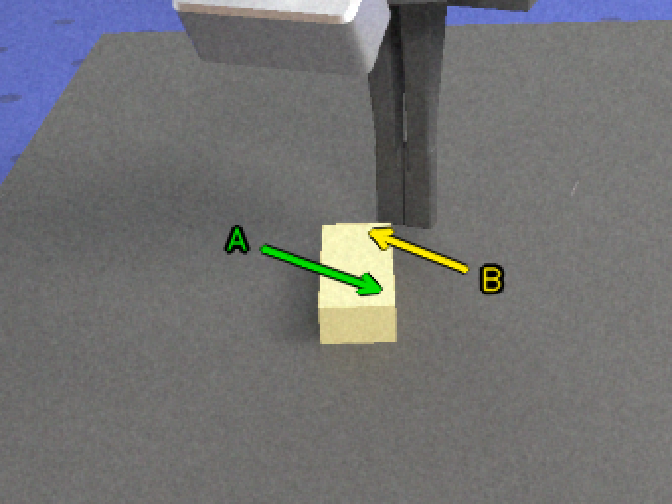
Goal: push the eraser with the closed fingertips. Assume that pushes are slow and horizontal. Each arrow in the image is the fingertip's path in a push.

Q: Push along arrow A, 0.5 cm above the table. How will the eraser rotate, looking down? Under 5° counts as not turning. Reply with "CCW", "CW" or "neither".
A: CW
